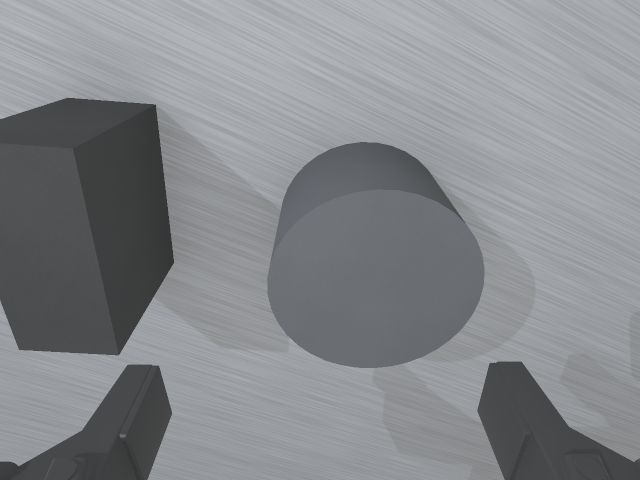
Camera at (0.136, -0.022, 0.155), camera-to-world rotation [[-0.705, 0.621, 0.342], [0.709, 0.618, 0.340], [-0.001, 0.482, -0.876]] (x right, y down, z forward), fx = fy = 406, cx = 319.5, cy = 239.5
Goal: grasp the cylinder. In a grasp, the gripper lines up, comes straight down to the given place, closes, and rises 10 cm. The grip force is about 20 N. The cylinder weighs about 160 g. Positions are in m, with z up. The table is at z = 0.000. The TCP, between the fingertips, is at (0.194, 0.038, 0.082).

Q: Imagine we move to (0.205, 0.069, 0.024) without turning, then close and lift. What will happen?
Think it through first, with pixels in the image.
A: Open fingertips: (260, 327) and (454, 326)
Their height above the table: 0.024 m
Way in: clear.
The fingers overlap it by 0.025 m from their tips.
They meet a corner or a slope.
That's too steep for friction to hold.
Answer: It slips out as the fingers close.

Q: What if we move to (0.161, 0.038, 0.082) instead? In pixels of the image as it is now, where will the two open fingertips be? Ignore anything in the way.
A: (248, 319) and (602, 316)

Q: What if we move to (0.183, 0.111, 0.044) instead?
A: (371, 391) and (579, 389)

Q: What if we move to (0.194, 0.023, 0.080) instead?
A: (119, 353) and (445, 350)

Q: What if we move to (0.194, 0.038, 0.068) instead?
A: (182, 349) and (465, 347)
